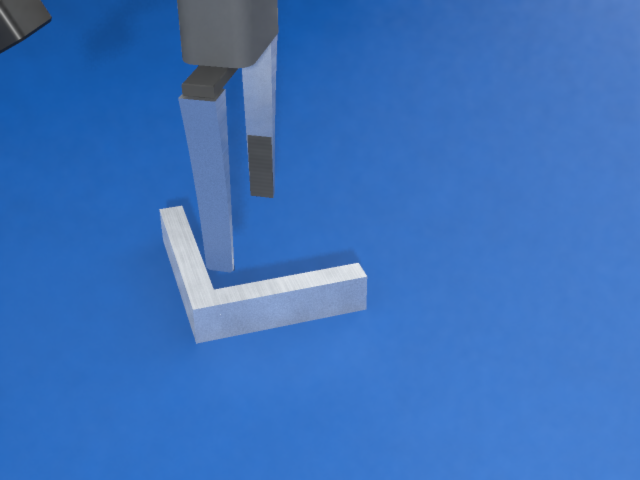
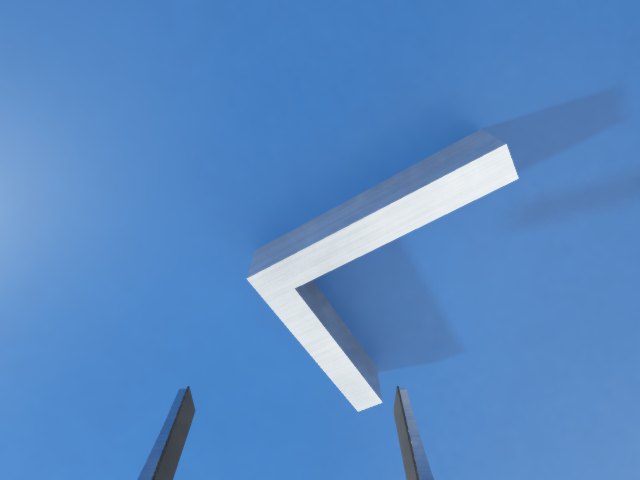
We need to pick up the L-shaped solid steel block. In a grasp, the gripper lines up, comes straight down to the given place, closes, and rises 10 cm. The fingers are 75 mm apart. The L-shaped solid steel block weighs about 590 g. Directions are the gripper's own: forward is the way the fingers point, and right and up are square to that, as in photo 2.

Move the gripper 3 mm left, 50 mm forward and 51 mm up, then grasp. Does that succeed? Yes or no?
No

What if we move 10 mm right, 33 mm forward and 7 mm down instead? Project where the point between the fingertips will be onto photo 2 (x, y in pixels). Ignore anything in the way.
[320, 346]

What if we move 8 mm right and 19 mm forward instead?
[314, 359]

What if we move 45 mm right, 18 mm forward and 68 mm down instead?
[390, 458]

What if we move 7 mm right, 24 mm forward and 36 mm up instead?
[313, 280]

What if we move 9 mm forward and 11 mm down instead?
[296, 397]

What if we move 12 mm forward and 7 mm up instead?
[295, 360]
